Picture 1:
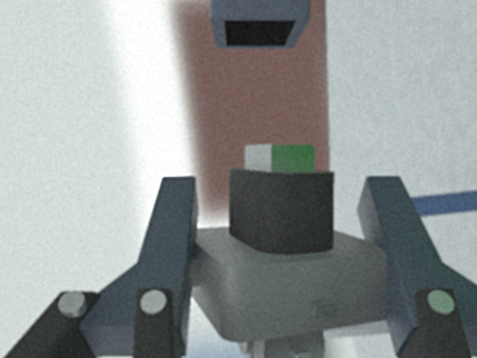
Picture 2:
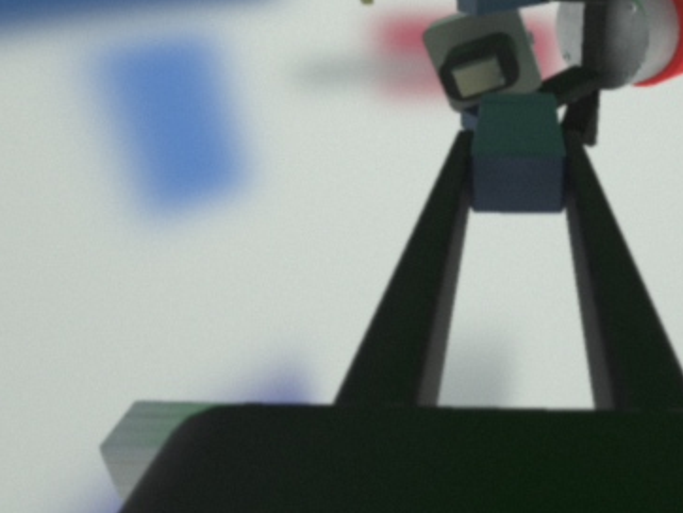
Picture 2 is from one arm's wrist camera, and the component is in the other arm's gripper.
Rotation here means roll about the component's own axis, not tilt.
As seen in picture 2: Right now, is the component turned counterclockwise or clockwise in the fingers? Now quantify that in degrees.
Counterclockwise, 19 degrees
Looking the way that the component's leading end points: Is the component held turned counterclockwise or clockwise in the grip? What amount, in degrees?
Clockwise, 19 degrees
